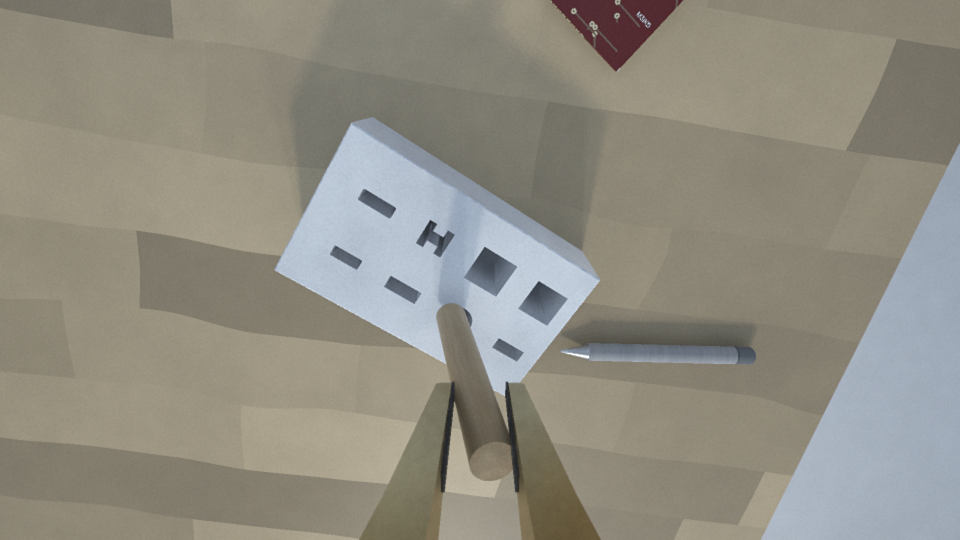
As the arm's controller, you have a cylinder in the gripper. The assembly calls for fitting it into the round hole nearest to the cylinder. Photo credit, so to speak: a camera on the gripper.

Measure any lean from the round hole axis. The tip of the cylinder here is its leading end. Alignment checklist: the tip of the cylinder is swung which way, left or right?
left

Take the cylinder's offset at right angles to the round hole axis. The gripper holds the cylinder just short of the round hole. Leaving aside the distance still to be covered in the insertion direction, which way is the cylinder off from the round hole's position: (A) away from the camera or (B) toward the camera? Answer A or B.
B

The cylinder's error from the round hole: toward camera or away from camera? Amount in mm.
Toward camera, 3.1 mm.

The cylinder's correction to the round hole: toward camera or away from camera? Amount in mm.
Away from camera, 3.1 mm.

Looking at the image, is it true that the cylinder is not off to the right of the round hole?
Yes

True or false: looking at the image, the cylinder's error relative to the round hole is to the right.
False

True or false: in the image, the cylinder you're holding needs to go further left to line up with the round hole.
False
